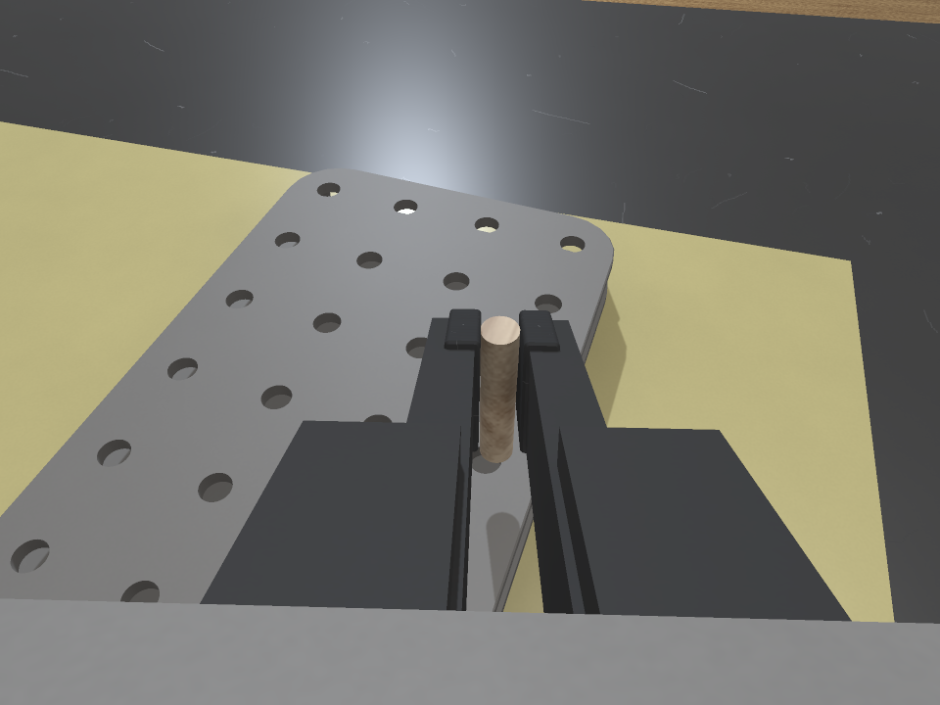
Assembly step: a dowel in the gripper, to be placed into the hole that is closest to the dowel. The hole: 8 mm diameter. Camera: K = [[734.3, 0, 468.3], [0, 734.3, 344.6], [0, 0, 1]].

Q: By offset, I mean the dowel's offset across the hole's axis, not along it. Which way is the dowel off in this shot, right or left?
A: It's off to the right.
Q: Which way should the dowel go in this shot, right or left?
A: It should go left.
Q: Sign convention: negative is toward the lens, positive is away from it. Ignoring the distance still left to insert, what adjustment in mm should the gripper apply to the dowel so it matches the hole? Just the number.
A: 3.7
